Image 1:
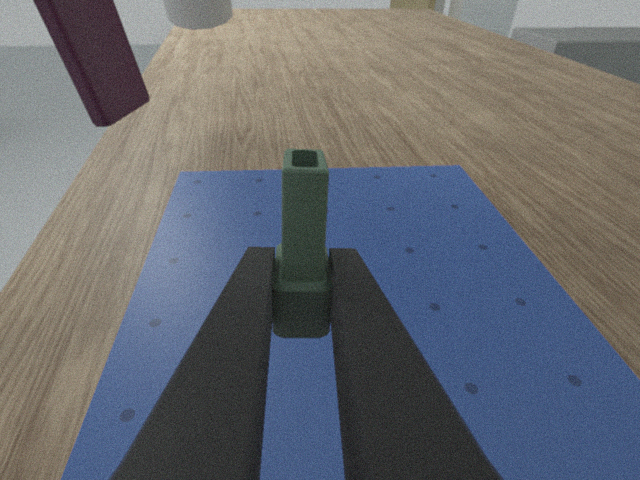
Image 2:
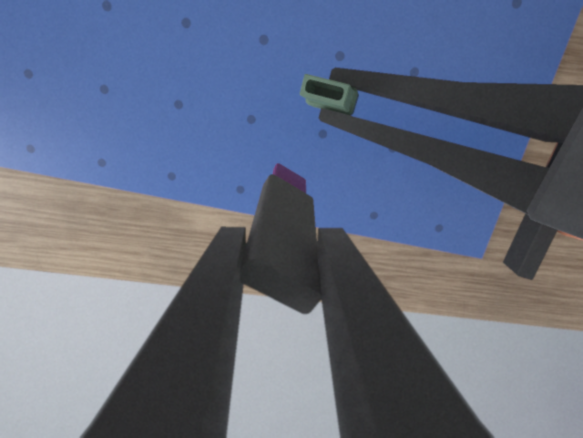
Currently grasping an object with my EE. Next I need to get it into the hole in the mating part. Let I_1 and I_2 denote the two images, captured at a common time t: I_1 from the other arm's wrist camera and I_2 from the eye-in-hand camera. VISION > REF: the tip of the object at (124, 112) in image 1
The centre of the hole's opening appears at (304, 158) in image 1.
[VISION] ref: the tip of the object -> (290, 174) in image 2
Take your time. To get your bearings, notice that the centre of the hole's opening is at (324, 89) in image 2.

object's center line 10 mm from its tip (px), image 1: (94, 41)
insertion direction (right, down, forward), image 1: [-0.04, 0.91, 0.41]
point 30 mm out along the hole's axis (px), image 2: (307, 74)
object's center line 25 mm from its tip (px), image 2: (287, 204)
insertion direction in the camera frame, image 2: [0.23, -0.22, 0.95]
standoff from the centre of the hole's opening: 5.6 mm
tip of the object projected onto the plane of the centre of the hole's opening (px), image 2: (293, 172)
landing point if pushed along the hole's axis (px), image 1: (129, 149)
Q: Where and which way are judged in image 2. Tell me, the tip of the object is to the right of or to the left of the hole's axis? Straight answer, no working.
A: left
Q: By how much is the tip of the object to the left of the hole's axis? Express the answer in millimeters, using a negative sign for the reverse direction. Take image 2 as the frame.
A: 9.8
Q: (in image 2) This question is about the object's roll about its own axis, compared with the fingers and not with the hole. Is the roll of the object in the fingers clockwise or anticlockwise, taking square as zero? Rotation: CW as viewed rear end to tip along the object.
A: clockwise
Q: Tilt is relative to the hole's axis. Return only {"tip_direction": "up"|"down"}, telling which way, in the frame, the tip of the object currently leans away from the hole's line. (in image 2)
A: {"tip_direction": "up"}
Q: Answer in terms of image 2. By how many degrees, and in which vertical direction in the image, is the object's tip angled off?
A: 12° up
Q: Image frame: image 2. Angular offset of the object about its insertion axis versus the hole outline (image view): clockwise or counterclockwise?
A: clockwise
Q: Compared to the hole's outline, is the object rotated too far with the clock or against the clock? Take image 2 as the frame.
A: with
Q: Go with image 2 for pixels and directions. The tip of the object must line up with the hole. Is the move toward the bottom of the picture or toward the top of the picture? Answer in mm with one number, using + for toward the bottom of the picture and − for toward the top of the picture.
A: -26.3
